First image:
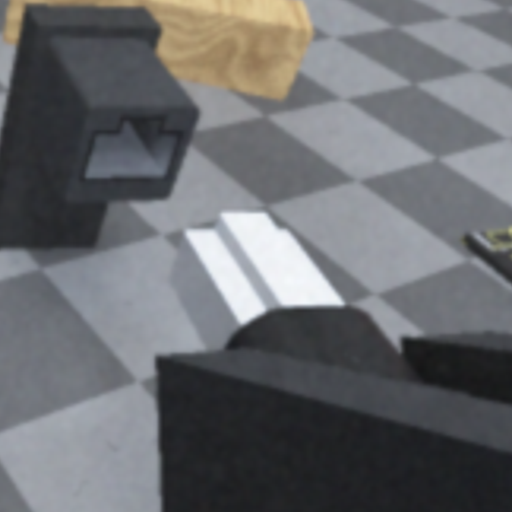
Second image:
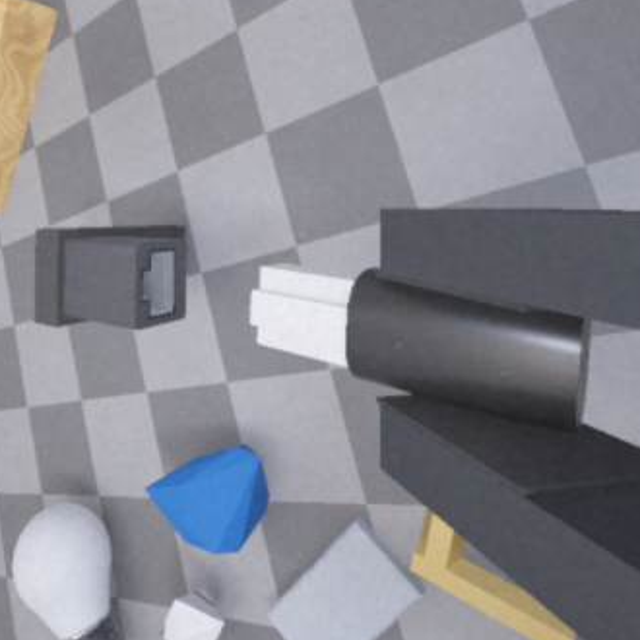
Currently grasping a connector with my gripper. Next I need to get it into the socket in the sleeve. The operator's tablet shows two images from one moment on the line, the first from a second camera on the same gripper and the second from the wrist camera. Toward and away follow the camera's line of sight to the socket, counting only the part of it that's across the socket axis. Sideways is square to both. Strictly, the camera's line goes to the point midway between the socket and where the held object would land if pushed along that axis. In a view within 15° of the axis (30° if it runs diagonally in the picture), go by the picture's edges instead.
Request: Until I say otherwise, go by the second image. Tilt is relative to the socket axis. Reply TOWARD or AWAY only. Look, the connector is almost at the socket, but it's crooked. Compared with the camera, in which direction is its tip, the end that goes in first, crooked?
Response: AWAY
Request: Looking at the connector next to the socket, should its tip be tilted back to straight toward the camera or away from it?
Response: Its tip should be tilted back toward the camera.
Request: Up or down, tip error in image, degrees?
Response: Up 3.5°
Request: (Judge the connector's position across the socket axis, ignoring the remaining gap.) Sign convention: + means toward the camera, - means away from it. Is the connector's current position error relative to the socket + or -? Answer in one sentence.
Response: The error is +.
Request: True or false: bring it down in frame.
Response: False
